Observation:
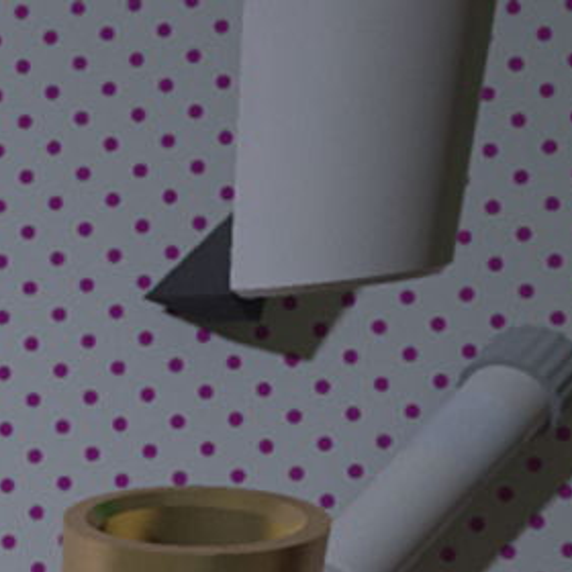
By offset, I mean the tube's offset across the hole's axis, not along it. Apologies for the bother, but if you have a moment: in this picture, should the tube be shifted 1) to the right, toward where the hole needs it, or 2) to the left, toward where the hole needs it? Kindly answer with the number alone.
2
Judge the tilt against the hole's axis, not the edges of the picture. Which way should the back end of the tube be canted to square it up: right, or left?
It should be canted right.
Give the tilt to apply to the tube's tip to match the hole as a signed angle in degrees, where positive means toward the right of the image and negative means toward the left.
-4°
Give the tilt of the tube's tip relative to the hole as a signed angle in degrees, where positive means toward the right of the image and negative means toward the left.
+4°
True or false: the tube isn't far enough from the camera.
False
